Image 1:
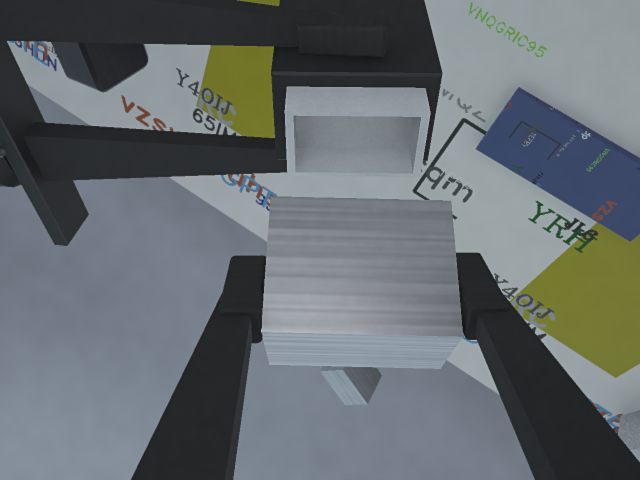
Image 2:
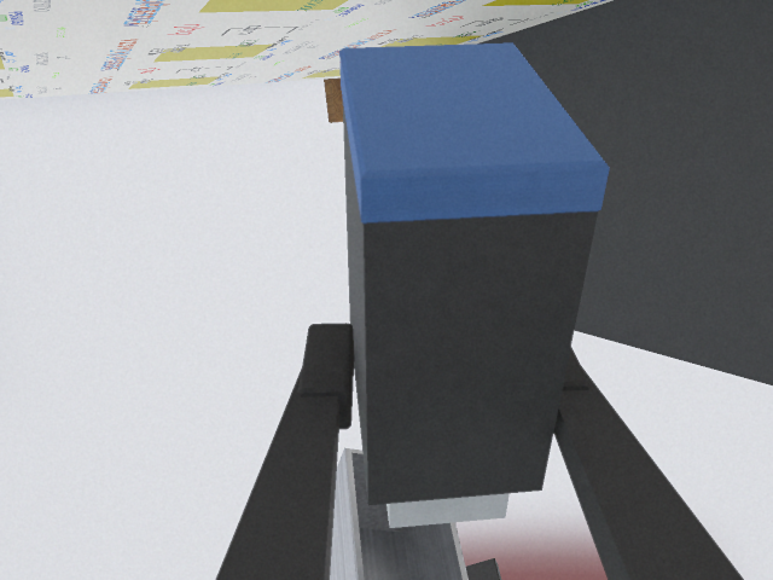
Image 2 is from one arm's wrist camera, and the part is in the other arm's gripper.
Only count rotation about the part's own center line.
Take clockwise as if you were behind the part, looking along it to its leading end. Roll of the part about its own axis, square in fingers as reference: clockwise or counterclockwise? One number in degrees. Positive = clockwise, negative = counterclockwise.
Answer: 0
